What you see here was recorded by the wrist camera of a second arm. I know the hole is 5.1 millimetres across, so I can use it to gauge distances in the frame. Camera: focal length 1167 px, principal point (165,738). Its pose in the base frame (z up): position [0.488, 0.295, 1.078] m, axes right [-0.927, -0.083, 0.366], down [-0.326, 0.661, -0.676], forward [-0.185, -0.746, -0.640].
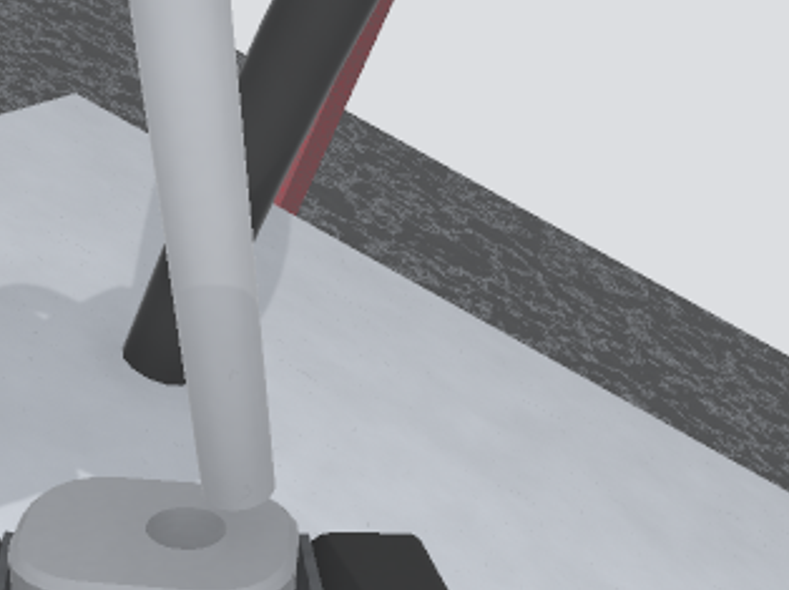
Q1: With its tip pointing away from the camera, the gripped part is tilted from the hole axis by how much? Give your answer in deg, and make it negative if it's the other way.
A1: 7

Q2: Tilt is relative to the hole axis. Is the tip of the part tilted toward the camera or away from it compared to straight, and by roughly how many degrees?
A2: Away from the camera, 7°

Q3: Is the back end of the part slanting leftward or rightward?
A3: It slants leftward.

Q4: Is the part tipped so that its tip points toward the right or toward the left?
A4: Its tip points toward the right.

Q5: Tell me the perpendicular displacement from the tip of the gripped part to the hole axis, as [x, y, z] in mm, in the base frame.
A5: [2.9, 0.0, -1.1]

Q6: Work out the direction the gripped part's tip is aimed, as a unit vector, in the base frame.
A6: [-0.49, -0.12, -0.87]

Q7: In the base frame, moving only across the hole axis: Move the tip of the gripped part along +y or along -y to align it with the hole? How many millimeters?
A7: 0.0 mm

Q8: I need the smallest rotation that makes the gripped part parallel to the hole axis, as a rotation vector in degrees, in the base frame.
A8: [7, -8, -3]
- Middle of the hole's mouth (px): (186,527)
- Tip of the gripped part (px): (238,487)
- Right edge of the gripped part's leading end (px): (275,484)
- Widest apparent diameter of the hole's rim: 81 px
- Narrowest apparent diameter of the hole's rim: 42 px
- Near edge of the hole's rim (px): (184,549)
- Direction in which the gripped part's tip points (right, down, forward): [0.14, 0.66, 0.74]
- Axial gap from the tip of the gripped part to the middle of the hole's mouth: 2.9 mm
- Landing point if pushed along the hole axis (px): (236,530)
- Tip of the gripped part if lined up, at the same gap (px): (187,485)
